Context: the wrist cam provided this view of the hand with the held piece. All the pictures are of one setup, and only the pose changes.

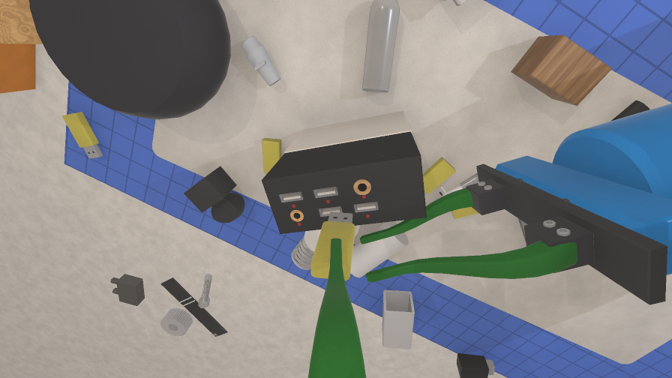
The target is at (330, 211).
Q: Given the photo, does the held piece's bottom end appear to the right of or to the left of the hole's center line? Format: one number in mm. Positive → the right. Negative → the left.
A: 6.1
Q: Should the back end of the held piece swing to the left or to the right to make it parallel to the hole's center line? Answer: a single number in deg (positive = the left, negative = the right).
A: 0
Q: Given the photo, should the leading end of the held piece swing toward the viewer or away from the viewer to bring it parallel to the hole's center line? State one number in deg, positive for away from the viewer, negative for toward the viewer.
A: 0
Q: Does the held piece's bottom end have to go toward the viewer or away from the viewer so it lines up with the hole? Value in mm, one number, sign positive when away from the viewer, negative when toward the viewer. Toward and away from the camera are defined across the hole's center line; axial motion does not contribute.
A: -0.4

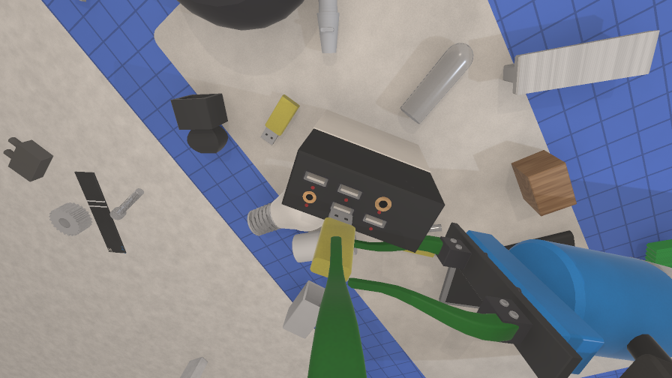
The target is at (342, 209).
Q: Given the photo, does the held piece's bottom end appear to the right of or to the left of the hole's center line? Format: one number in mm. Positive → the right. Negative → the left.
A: -0.1
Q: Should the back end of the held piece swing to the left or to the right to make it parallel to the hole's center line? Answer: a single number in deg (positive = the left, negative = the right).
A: 0
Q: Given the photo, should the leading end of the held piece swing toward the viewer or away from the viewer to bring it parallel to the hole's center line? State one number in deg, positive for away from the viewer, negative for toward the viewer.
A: 0
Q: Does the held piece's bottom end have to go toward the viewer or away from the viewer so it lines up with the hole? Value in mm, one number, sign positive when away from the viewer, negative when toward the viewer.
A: -0.1

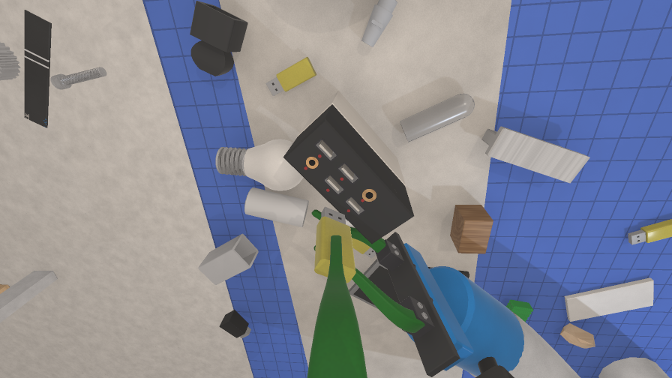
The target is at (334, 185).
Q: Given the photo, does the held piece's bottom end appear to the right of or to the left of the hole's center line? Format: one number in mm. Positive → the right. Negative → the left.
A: 2.4
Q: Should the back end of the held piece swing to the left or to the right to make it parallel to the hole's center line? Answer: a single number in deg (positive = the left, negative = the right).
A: 6
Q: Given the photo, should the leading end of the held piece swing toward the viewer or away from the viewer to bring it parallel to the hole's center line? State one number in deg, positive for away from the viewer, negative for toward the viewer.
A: 0
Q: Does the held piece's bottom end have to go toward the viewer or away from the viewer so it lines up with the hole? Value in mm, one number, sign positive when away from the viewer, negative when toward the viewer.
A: -3.7
